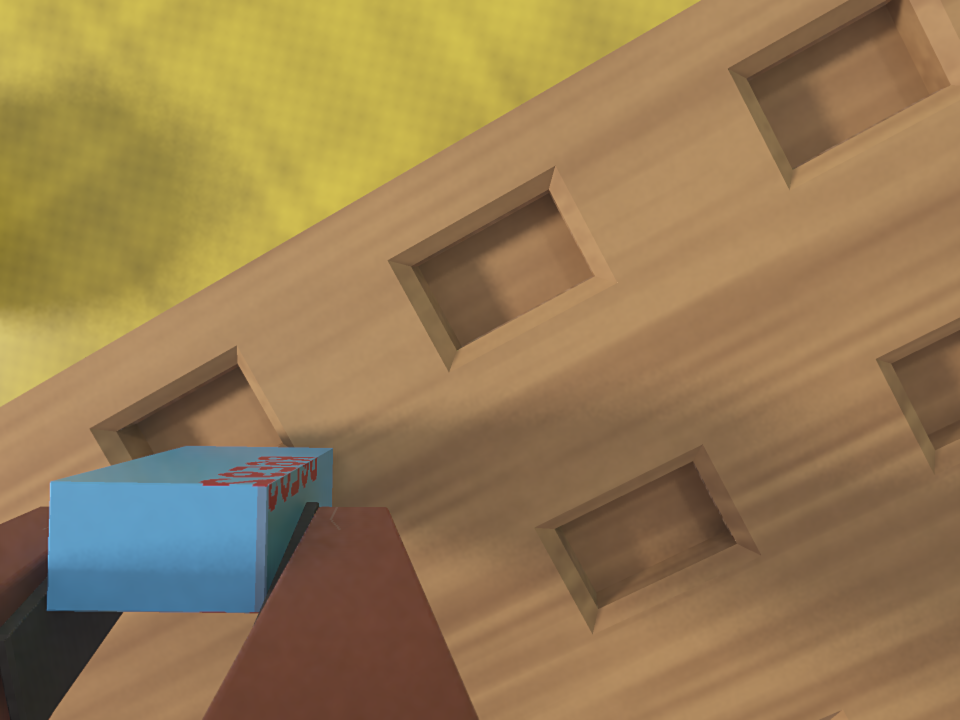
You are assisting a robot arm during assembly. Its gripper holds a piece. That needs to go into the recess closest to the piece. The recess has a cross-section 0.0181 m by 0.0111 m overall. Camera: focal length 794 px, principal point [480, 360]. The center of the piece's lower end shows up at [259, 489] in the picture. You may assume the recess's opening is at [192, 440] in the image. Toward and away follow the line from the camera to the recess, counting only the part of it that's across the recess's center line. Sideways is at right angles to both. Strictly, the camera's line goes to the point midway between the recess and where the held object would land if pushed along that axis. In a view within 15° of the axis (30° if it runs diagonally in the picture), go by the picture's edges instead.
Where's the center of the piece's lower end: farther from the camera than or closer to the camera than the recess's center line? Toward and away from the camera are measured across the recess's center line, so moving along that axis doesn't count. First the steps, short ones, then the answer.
Leading end at [259, 489], recess at [192, 440]
Gap along the axis ≈ 1.8 mm
Pushed straight in, it lands at [265, 485]
Its miss has a component of 36.9 px closer to the camera
Scale that way ≈ 7.82 px/mm
Offset = 36.9 / 7.82 = 4.7 mm
=> Closer
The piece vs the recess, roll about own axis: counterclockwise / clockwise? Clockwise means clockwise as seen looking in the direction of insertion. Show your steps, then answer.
Across its leading end, its midline runs from [258, 532] to [260, 446]
Matched to the recess, that would run from [279, 527] to [239, 452]
So it's rolled about 29° clockwise
=> Clockwise
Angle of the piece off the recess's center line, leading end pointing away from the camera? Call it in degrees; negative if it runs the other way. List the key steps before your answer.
If it were straight, the piece would be seen about 26° from end-on
It's seen about 16° from end-on
Its back end leans 26 - 16 = 10° closer to the camera, so its leading end points farther from the camera
=> 10
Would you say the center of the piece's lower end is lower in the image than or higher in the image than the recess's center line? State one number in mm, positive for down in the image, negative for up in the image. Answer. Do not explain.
9.2
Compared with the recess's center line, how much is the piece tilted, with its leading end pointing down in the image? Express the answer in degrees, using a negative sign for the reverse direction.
3
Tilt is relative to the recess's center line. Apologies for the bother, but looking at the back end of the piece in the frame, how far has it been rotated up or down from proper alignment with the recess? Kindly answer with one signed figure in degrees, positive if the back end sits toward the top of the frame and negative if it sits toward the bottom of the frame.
+3°
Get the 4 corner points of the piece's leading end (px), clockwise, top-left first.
[187, 445], [333, 448], [331, 533], [185, 531]
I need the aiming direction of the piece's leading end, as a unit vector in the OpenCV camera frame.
[-0.02, 0.02, 1.00]
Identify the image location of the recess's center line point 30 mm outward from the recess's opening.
[29, 521]
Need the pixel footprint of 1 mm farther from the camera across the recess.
7.8
